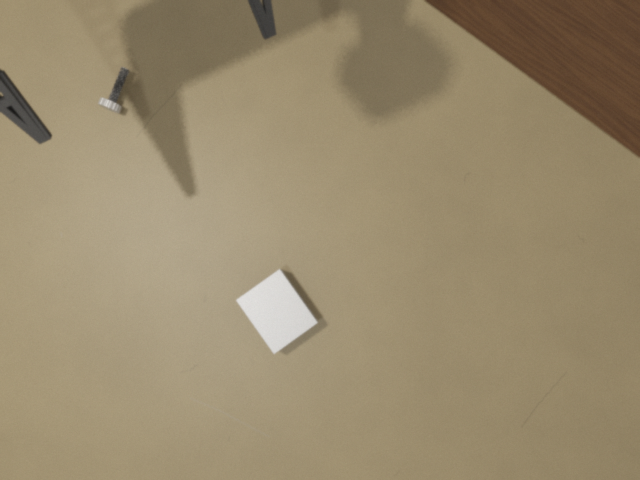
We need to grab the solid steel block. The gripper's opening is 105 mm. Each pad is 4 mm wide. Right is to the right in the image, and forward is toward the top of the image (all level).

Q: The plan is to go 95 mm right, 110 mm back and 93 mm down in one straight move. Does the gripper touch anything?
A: No.
